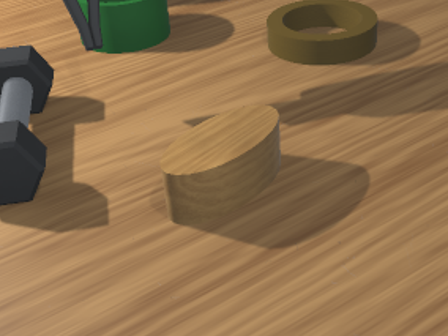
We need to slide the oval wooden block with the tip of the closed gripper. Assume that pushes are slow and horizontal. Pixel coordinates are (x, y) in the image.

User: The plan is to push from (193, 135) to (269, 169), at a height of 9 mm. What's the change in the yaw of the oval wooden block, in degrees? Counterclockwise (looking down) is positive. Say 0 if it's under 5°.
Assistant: -44
